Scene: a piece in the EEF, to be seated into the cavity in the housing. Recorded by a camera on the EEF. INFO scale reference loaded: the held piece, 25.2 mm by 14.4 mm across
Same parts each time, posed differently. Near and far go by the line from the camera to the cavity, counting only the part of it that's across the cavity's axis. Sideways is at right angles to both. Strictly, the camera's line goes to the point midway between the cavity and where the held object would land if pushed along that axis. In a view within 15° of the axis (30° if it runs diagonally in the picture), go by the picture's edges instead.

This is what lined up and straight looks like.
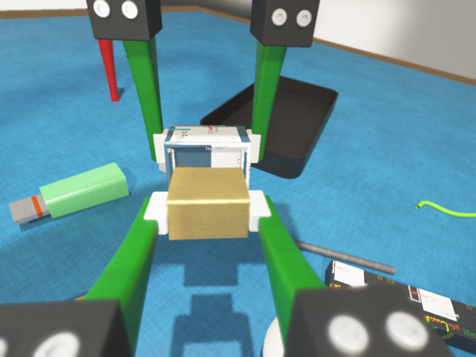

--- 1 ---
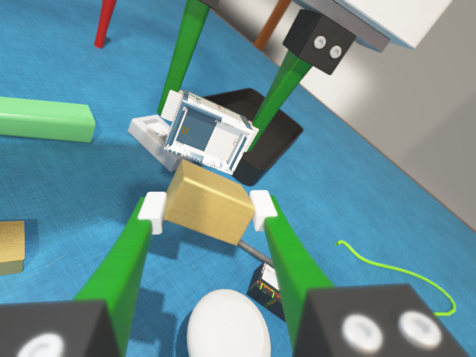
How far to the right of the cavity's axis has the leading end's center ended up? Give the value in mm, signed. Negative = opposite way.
-4
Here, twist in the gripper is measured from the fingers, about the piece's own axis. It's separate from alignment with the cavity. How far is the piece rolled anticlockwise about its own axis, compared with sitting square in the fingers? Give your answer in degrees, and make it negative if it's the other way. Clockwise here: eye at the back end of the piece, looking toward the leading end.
-27

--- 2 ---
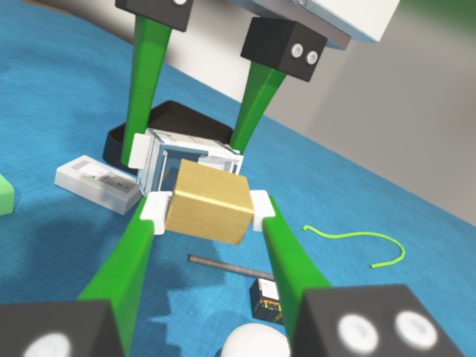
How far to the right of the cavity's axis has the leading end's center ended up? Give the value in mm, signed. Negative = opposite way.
2
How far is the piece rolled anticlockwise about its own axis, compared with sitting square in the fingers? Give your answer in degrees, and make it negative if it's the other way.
-18

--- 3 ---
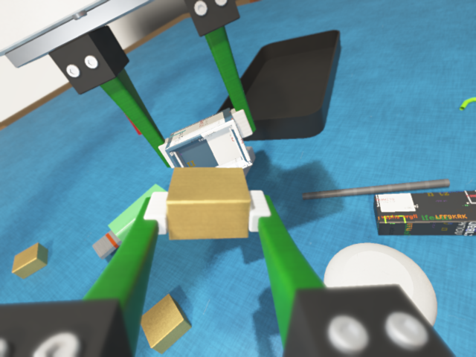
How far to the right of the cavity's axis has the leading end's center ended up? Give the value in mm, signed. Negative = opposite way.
-1
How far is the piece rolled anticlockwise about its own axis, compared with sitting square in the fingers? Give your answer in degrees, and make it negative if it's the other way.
0

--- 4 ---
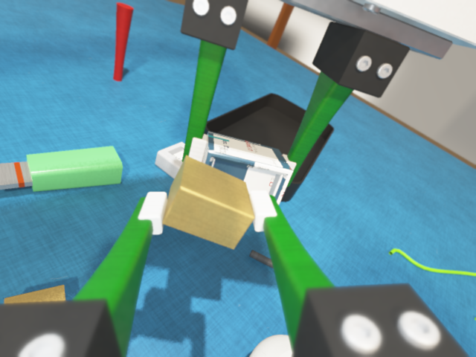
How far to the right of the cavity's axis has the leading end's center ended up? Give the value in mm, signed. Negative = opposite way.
-13
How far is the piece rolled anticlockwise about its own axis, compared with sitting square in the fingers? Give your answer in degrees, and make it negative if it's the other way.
-27

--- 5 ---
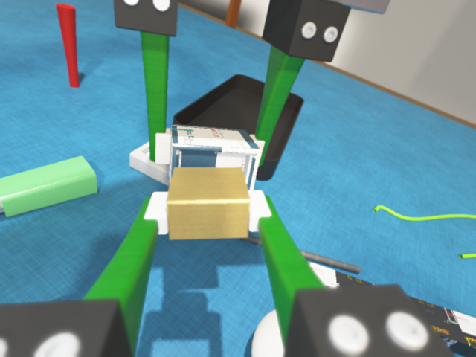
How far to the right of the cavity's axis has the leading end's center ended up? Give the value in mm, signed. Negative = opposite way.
-4
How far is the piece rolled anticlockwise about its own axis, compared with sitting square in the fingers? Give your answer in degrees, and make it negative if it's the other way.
0

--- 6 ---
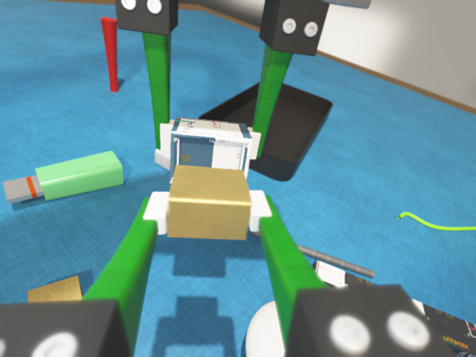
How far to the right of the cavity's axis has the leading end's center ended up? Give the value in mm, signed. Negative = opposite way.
-1
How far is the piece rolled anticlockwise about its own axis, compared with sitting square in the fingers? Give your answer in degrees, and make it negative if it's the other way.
-5

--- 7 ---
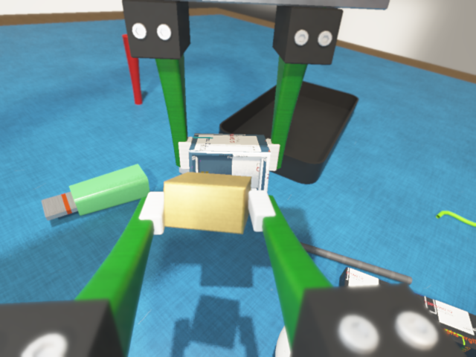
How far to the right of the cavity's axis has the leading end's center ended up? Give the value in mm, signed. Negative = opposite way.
-4
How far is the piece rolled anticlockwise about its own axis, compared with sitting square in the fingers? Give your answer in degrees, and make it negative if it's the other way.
-3
